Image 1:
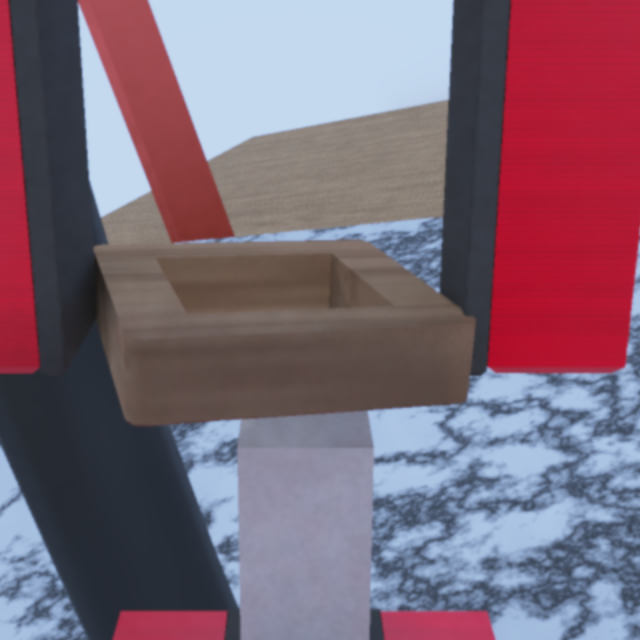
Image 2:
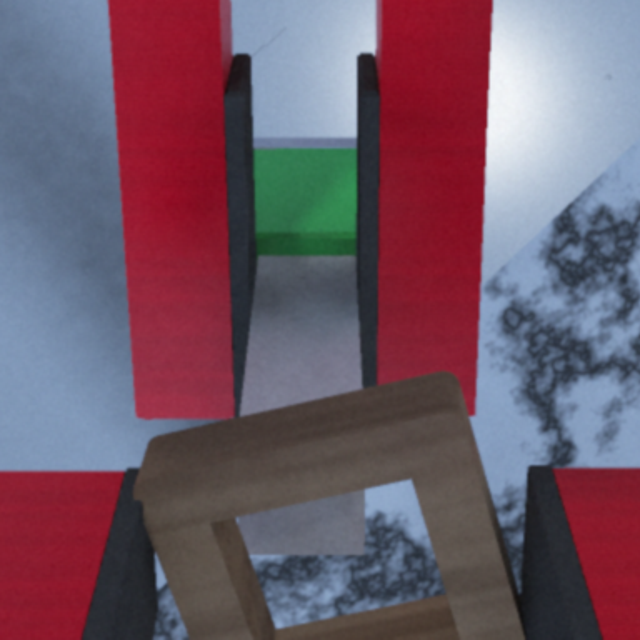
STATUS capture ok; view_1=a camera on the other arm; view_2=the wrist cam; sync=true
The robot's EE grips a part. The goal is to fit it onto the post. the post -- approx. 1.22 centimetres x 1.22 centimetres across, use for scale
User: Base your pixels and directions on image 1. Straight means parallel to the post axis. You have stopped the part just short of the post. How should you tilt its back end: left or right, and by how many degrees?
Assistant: Left, 2.6°
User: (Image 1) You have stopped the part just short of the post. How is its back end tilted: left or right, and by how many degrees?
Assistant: Right, 2.6°
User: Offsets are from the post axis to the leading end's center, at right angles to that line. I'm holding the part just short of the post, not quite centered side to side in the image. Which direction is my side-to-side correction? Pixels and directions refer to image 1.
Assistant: Rightward.
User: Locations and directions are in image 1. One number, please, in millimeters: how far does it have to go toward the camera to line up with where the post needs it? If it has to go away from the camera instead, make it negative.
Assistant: -2 mm
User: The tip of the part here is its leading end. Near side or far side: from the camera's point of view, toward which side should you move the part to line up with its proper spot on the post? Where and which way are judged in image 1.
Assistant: Far side
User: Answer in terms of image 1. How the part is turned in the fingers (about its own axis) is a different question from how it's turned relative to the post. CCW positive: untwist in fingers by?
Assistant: -15.7°
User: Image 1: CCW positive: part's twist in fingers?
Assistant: +15.7°
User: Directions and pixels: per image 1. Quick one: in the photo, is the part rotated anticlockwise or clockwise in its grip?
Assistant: It's rotated anticlockwise in its grip.
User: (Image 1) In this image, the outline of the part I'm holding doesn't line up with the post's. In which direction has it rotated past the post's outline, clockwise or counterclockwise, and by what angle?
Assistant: Counterclockwise, 15.7°.
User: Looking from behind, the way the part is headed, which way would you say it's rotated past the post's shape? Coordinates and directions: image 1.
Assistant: Counterclockwise.
